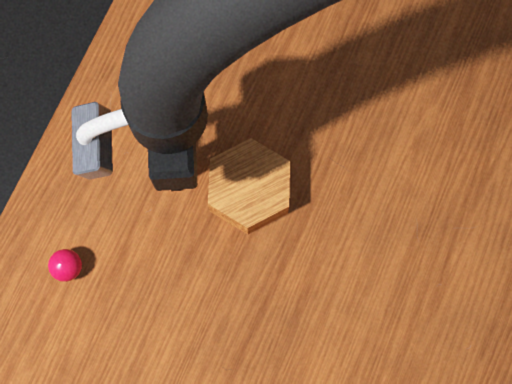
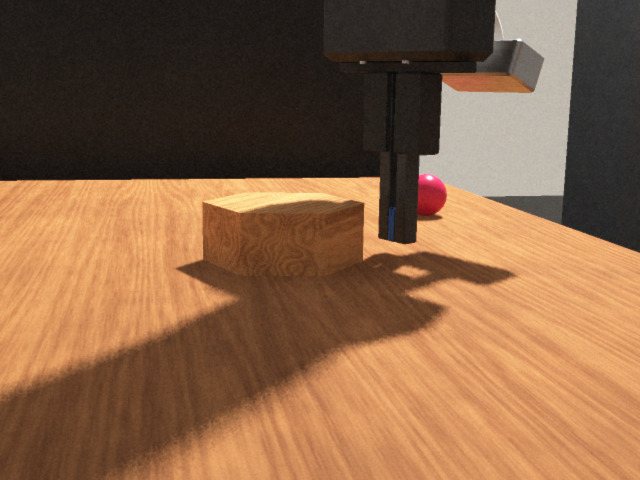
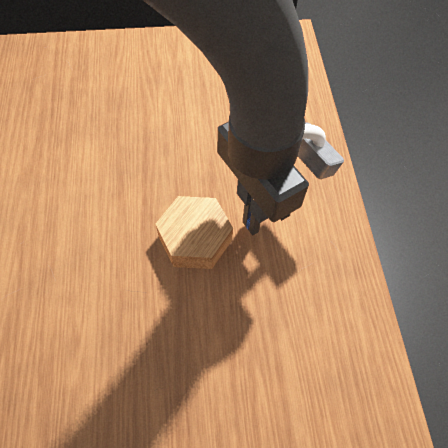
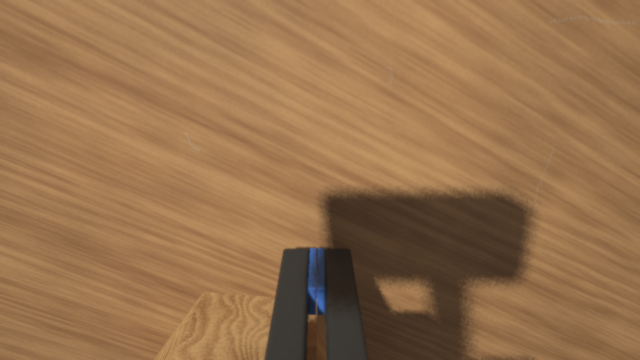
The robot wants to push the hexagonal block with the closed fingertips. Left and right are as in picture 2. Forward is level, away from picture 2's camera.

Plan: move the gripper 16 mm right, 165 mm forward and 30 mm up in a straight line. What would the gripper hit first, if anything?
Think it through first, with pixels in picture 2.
Path of the gripper's tip: (396, 240) to (399, 161)
Height above the table: 8 mm to 38 mm
Nothing is in the way.
Answer: Nothing
